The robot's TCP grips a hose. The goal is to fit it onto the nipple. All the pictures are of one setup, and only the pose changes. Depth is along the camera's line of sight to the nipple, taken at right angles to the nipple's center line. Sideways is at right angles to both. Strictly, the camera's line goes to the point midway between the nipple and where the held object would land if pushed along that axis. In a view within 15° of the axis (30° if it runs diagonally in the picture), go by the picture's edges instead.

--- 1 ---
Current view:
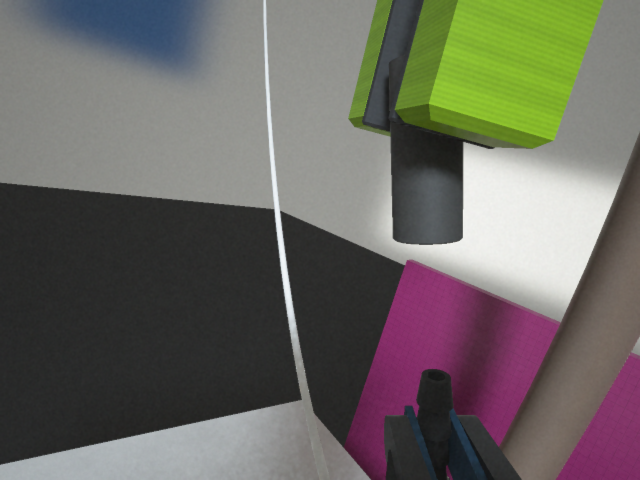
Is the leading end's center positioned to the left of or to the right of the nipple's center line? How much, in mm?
3.0 mm left
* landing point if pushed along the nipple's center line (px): (420, 363)

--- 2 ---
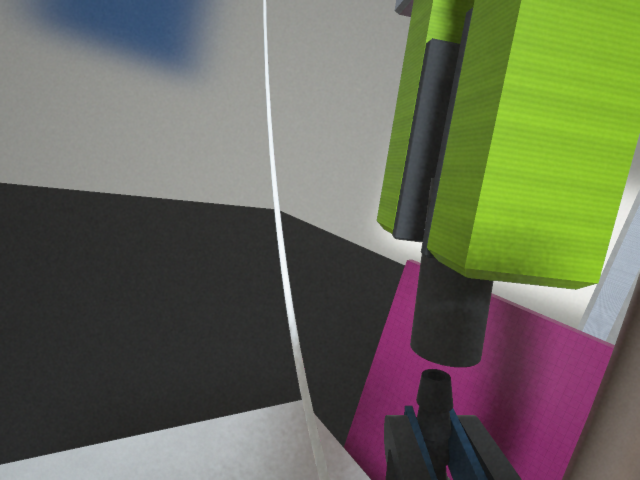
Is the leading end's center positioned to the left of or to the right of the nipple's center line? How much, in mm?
1.2 mm right
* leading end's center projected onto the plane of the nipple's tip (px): (443, 375)

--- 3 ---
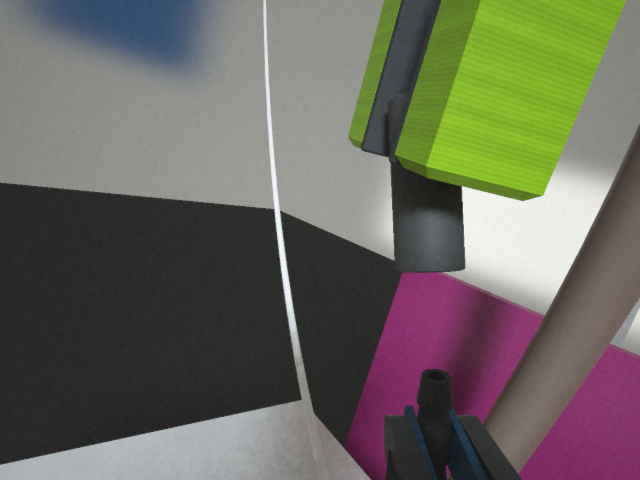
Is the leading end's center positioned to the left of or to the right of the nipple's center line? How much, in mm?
2.3 mm left
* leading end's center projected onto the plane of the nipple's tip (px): (424, 367)

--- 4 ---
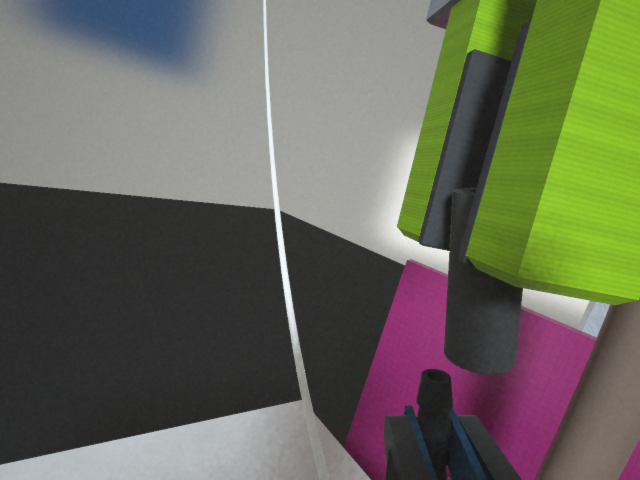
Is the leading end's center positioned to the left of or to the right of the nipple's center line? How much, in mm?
7.4 mm right
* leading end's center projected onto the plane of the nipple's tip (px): (477, 370)
